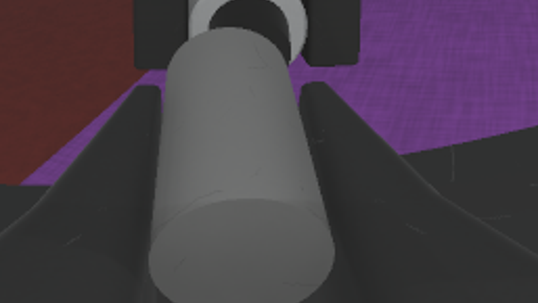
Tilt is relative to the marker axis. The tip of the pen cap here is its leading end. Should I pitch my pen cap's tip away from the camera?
No.
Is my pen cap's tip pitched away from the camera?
Yes.
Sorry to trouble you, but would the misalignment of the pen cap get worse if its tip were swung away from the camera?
Yes
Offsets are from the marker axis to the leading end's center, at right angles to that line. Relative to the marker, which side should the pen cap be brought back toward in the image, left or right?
Right
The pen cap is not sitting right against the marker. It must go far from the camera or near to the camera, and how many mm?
Far from the camera, by 1.5 mm.
